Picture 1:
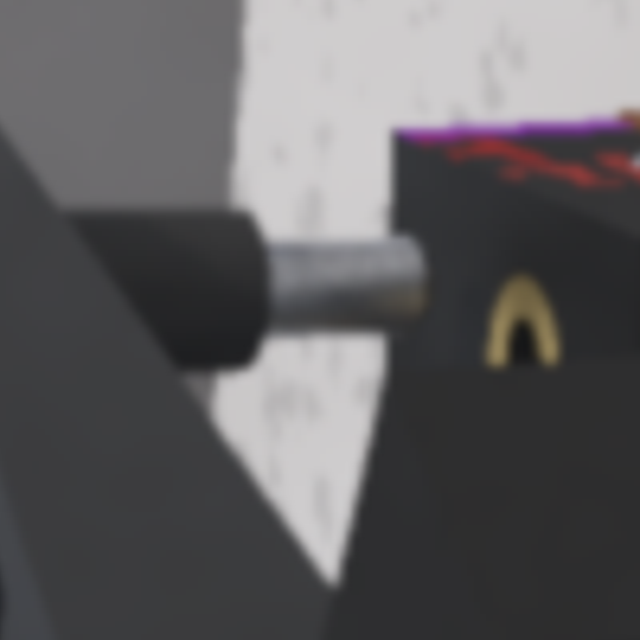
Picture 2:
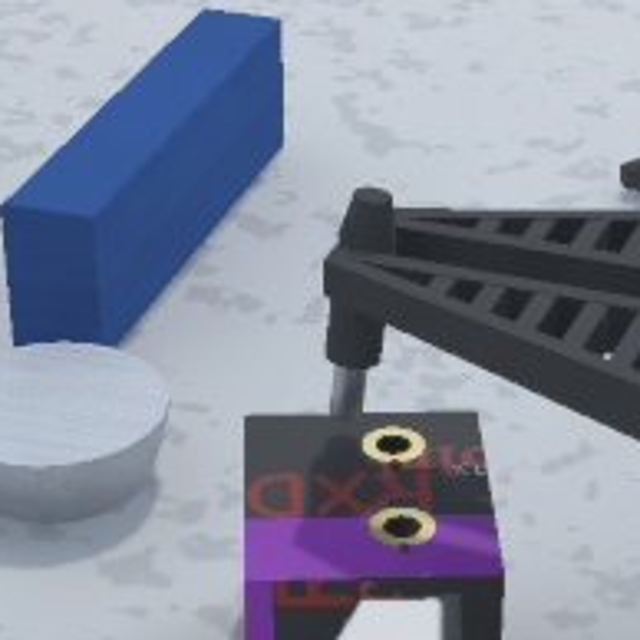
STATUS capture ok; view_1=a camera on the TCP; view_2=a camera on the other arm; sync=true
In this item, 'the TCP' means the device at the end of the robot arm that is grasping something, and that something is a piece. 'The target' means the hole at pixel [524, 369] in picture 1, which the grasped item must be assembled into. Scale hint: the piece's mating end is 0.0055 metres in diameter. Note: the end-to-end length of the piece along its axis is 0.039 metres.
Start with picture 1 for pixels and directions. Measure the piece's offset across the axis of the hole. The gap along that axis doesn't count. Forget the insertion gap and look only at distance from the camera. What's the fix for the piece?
Move it toward the camera.
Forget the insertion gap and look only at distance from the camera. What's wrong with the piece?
Too far from the camera.
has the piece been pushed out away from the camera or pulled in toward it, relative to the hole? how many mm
pushed out away from the camera, 6.8 mm
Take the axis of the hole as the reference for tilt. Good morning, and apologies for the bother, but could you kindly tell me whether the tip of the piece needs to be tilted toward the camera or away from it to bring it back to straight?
Toward
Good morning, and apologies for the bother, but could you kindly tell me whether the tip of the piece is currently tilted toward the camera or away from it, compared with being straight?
Away
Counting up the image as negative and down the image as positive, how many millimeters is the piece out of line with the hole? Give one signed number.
-5.1 mm
